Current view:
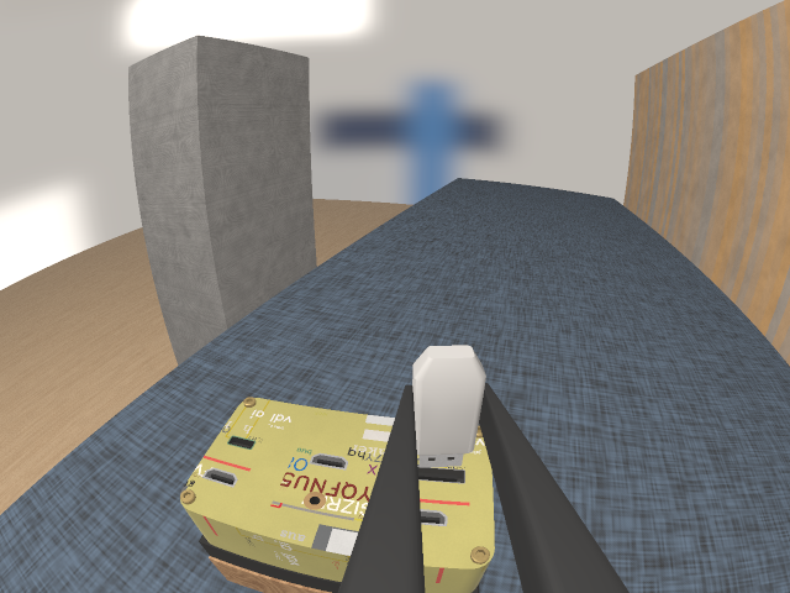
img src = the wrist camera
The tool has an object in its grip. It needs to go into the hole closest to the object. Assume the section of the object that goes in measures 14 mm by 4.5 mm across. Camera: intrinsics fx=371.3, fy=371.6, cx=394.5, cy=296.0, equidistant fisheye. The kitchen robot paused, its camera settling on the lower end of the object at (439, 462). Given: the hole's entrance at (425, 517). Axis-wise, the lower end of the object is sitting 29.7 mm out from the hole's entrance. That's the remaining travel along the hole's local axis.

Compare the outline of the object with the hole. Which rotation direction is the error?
Counterclockwise

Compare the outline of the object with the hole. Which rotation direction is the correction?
Clockwise

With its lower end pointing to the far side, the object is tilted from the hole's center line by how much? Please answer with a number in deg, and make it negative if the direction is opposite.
-3

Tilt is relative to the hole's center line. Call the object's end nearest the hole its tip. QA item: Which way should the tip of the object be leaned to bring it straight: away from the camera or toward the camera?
The tip should be leaned 3° away from the camera.

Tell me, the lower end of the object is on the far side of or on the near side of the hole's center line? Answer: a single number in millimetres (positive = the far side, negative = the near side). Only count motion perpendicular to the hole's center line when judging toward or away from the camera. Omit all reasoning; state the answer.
4.4

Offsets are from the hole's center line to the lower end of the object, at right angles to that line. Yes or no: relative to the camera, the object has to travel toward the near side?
Yes

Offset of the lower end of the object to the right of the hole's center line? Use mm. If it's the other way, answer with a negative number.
2.2

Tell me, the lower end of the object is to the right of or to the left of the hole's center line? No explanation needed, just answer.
Right

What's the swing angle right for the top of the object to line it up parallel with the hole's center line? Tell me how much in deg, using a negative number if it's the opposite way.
1
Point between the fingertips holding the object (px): (445, 398)
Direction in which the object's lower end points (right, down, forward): [0.00, 0.92, 0.38]
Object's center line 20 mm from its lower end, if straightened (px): (445, 420)
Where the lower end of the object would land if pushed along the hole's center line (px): (432, 508)
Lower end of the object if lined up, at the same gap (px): (431, 471)
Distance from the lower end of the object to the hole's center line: 5.0 mm
